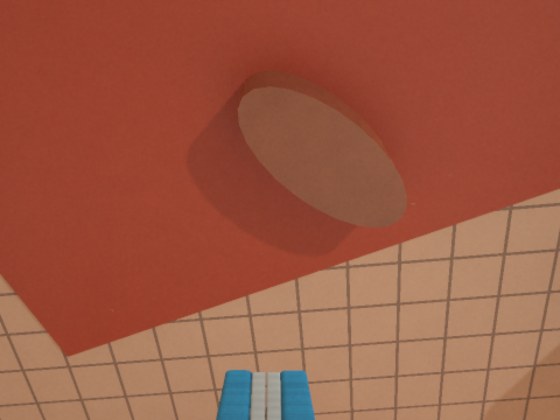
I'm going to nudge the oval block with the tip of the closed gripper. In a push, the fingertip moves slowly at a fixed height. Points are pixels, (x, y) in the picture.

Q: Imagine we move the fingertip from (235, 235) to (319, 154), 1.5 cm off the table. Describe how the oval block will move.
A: It slides along with almost no turn.
